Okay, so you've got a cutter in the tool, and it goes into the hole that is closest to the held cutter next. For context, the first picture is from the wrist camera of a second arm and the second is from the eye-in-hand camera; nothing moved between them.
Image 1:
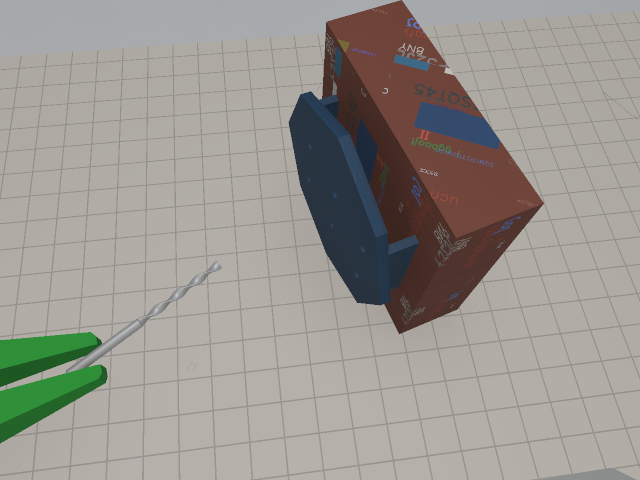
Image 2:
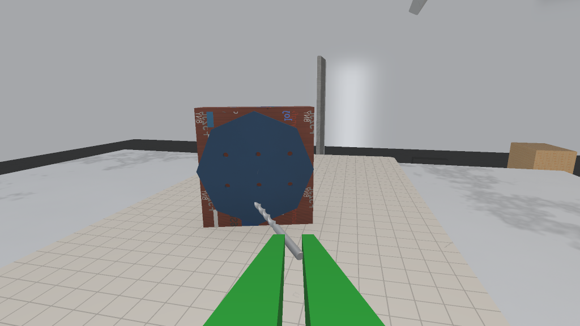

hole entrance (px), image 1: (331, 224)
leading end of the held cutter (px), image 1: (219, 264)
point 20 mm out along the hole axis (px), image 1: (281, 242)
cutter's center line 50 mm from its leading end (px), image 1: (95, 355)
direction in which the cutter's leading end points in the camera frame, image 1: [0.75, -0.58, 0.32]
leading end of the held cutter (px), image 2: (256, 203)
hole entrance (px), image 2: (259, 185)
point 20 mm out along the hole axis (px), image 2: (257, 194)
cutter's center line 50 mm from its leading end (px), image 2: (290, 244)
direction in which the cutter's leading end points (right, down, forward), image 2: [-0.37, -0.19, 0.91]
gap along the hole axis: 44.1 mm
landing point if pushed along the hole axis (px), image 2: (259, 181)
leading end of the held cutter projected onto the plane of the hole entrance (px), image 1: (332, 222)

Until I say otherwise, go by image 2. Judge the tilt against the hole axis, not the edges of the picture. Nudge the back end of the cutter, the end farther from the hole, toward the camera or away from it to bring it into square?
Away from it

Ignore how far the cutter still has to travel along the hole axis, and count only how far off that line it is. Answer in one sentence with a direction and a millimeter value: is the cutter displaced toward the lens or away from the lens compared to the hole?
It is displaced 2.9 mm toward the lens.

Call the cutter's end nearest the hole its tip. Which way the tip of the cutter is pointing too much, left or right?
It points too much to the left.

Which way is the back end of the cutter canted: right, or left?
It's canted right.
